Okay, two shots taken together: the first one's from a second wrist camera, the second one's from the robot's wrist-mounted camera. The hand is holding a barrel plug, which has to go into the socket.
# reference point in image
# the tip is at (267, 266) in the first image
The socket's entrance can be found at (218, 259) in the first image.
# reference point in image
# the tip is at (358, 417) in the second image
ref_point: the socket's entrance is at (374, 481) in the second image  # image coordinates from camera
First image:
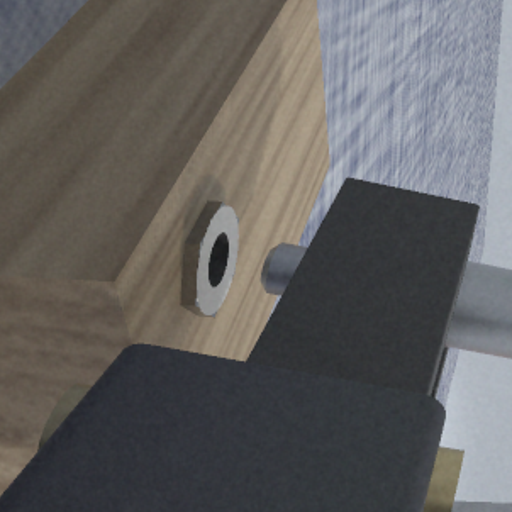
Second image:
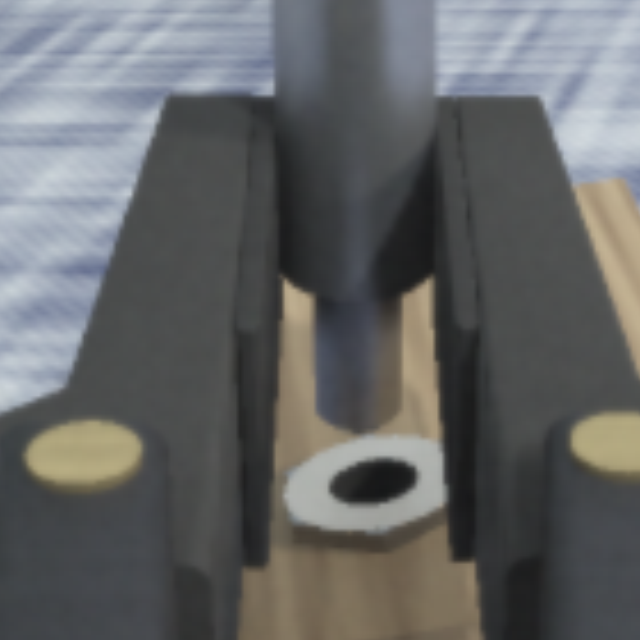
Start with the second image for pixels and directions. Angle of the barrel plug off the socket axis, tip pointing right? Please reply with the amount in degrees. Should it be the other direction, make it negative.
-7.2
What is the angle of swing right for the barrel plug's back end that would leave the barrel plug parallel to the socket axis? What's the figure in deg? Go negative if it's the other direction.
-7.2
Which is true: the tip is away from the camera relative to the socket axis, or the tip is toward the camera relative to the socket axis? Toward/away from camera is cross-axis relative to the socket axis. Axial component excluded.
Toward
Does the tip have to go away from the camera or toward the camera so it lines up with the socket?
Away
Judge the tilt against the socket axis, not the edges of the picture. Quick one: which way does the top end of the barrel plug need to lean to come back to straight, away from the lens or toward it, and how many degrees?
Away from the lens, 3.6°
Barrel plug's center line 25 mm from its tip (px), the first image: (495, 310)
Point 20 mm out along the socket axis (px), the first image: (406, 271)
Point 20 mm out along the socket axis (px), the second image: (329, 202)
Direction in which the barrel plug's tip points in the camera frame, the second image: [-0.05, 0.88, 0.48]
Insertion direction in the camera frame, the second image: [0.08, 0.89, 0.45]
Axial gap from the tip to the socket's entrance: 5.4 mm
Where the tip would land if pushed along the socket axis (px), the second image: (370, 488)
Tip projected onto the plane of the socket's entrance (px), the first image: (215, 262)
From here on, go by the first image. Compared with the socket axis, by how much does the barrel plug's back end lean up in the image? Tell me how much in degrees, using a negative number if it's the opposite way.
-7.6
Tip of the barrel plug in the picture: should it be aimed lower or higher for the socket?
lower
